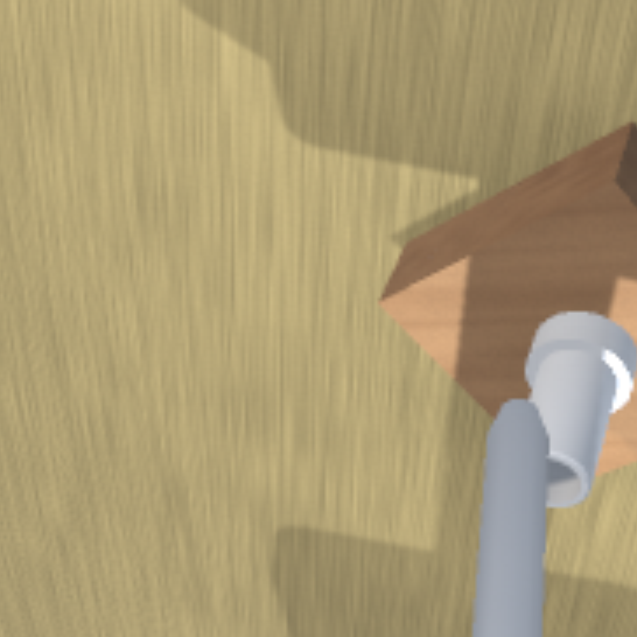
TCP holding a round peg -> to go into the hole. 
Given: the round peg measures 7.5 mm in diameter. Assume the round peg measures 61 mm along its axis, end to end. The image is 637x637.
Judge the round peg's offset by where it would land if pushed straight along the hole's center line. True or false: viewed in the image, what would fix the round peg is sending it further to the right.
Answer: True
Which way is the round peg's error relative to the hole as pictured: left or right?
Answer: Left
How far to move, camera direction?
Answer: 19 mm away from the camera.
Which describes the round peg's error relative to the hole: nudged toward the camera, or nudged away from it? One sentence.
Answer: It's nudged toward the camera.
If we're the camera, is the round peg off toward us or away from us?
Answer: toward us
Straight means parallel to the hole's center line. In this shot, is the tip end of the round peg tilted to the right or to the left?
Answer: It's tilted to the left.
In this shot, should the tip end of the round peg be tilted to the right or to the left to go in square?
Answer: It should be tilted to the right.
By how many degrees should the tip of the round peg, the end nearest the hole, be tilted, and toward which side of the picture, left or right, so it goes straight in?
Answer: 11° to the right
